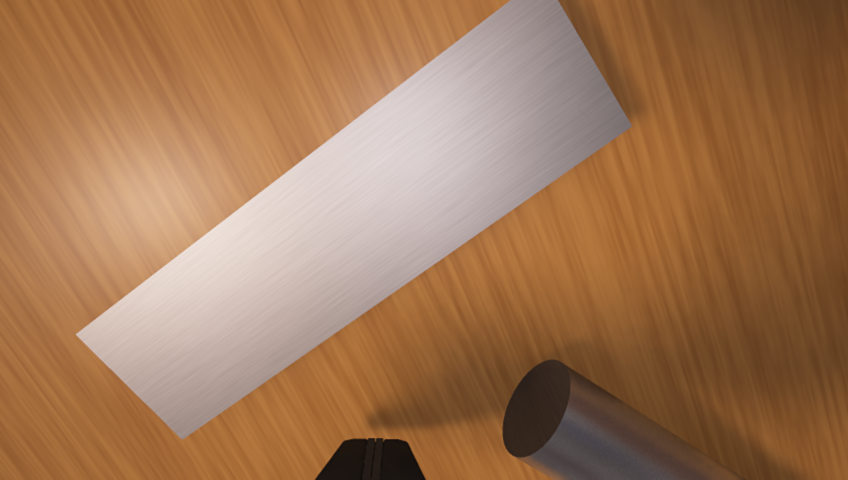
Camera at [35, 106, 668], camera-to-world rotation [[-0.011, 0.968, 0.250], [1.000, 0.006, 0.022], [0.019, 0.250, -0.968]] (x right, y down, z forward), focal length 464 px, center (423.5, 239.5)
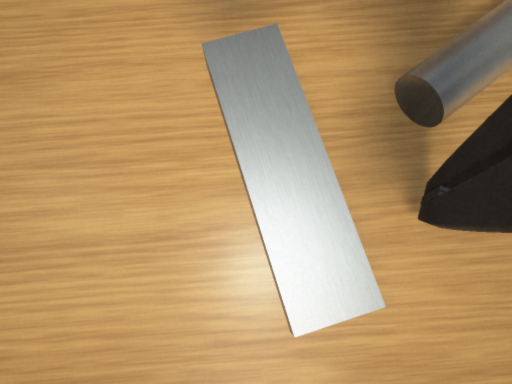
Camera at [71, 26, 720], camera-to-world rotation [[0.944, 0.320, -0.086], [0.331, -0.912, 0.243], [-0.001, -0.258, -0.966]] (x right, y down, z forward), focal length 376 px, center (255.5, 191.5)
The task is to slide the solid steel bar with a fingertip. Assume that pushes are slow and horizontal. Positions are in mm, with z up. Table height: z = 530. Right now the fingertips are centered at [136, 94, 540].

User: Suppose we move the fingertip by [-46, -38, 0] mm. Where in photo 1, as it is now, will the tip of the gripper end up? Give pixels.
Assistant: [242, 310]

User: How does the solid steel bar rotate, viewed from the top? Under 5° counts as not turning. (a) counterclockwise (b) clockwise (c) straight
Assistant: b

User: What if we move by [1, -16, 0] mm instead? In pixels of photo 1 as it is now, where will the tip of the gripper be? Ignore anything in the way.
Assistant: [327, 447]

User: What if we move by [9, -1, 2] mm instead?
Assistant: [373, 473]
